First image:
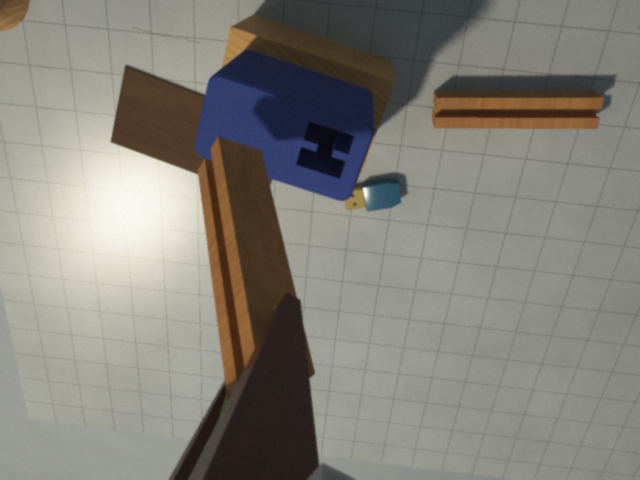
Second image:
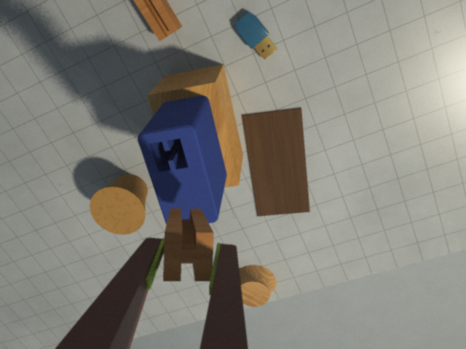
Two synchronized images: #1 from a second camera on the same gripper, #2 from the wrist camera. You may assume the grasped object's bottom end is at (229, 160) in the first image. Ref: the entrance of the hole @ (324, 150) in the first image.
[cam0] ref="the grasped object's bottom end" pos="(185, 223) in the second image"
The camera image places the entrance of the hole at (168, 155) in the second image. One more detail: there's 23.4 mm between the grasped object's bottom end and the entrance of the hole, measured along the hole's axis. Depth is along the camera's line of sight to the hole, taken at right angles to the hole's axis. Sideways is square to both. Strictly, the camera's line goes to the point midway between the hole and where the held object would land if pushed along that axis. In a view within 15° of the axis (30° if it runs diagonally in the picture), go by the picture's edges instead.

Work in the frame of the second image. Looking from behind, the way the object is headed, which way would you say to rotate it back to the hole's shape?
Counterclockwise.
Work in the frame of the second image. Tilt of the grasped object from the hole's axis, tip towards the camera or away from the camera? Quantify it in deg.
29° away
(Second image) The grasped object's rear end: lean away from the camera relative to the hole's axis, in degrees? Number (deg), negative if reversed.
-29
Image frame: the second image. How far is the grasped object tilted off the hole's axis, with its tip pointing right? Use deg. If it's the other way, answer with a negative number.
-1
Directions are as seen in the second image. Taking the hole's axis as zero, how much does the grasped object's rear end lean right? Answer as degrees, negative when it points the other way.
1
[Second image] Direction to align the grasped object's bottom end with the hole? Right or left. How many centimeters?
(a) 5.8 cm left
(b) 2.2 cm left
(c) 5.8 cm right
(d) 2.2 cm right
b
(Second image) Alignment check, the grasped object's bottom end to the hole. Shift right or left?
Left
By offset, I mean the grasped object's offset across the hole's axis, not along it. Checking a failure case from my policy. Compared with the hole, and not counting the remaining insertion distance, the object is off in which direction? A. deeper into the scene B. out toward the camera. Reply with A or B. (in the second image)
A
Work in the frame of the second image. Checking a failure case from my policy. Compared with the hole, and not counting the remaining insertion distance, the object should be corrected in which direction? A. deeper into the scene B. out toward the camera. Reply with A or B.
B
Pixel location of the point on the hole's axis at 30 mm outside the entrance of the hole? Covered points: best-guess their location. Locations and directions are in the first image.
(318, 179)
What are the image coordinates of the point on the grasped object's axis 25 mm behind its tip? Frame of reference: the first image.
(239, 214)
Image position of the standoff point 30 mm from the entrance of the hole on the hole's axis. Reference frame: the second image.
(155, 181)
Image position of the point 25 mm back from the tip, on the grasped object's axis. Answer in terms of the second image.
(186, 230)
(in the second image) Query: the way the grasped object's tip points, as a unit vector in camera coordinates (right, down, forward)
[-0.13, -0.01, 0.99]
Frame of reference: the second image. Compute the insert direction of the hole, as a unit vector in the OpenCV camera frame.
[0.08, -0.46, 0.88]
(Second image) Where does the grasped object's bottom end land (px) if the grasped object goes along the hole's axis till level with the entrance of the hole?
(192, 200)
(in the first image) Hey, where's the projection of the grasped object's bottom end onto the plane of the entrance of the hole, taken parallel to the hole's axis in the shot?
(243, 139)
